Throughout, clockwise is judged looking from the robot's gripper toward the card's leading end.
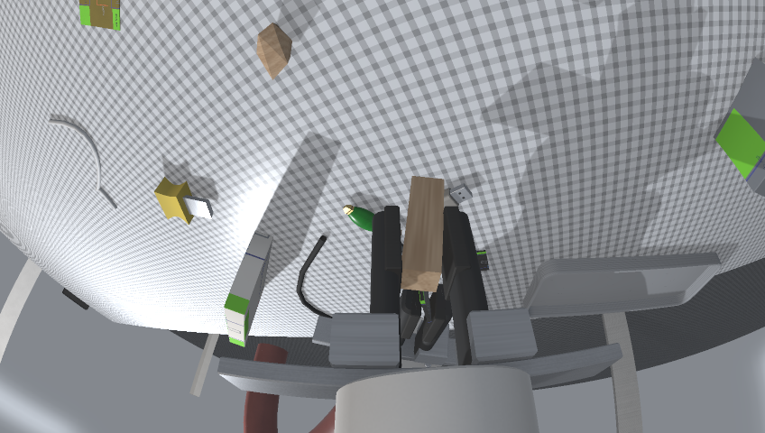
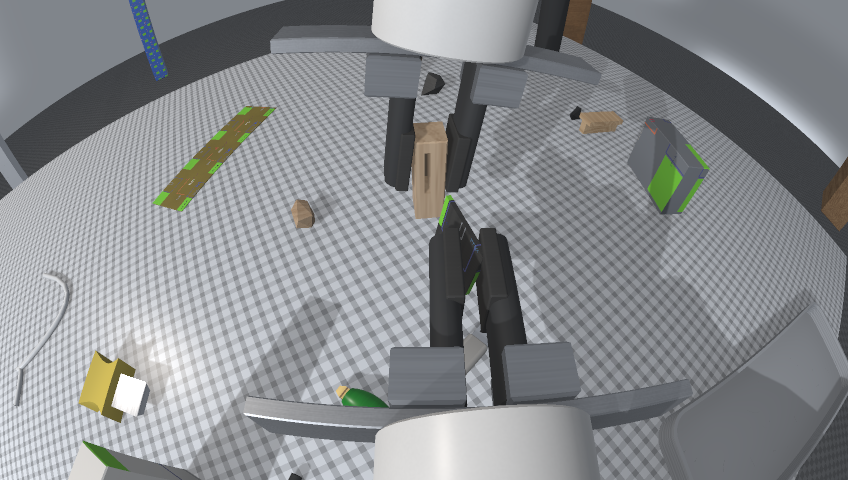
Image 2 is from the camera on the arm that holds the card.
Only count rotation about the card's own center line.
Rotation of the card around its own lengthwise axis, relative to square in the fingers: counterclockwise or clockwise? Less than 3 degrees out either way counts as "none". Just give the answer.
clockwise
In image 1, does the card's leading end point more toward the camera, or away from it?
toward
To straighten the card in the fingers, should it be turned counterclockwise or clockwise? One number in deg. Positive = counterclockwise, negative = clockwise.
11
